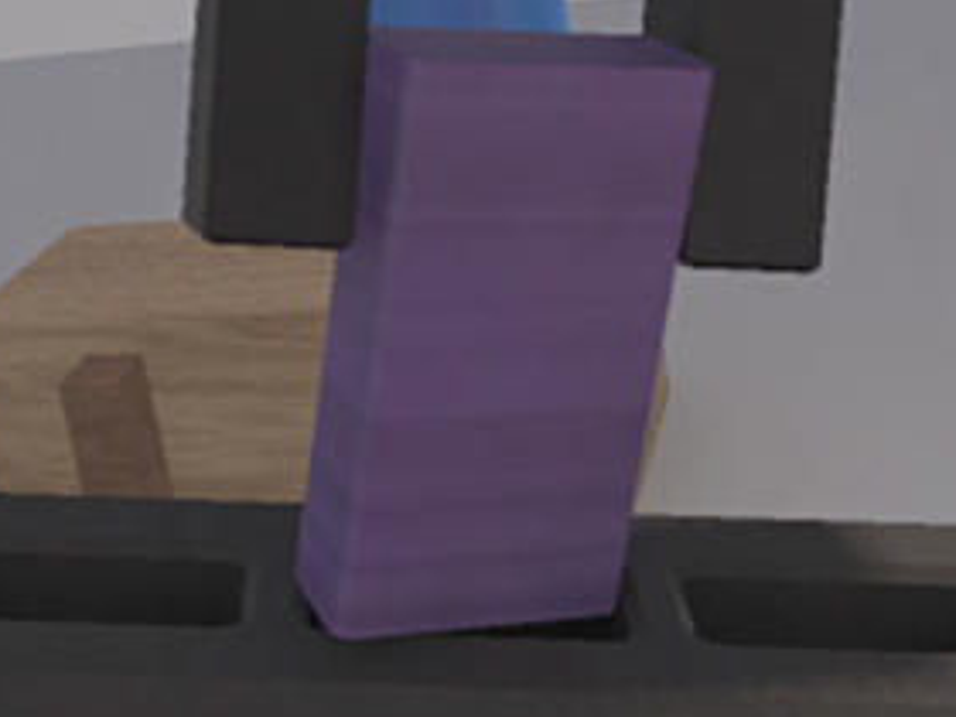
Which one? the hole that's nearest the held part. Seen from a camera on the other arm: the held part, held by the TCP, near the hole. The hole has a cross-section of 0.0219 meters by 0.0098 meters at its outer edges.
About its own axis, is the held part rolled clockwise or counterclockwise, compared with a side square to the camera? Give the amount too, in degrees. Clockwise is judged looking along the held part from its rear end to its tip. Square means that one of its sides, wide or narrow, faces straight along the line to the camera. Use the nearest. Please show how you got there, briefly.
Across its tip, its midline runs from (311, 603) to (590, 578)
Square to the camera, that would run from (304, 562) to (610, 619)
So it's rolled about 29° counterclockwise
Final answer: counterclockwise, 29 deg

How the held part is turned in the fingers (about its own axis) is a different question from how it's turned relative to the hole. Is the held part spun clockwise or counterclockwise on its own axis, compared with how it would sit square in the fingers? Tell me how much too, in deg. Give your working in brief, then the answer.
Across its tip, its midline runs from (311, 603) to (590, 578)
Square in the fingers, that would run from (304, 588) to (601, 592)
So it's rolled about 10° counterclockwise
Final answer: counterclockwise, 10 deg

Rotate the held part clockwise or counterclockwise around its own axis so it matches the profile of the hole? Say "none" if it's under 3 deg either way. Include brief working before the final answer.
Across its tip, its midline runs from (311, 603) to (590, 578)
Matched to the hole, that would run from (302, 572) to (608, 608)
So it's rolled about 21° counterclockwise
Final answer: clockwise

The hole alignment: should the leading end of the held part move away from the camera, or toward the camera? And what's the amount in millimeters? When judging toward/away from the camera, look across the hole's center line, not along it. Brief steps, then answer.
Tip at (455, 590), hole at (465, 590)
Gap along the axis ≈ 1.2 mm
Pushed straight in, it lands at (454, 605)
Its miss has a component of 15.6 px toward the camera
Scale that way ≈ 7.53 px/mm
Offset = 15.6 / 7.53 = 2.1 mm
Final answer: away, 2.1 mm

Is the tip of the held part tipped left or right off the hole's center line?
left

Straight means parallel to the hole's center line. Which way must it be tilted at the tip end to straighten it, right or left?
right

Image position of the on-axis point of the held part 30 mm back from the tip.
(519, 172)

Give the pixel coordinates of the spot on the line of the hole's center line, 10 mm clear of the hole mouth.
(472, 459)

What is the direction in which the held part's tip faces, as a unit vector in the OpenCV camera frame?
[-0.11, 0.96, 0.27]
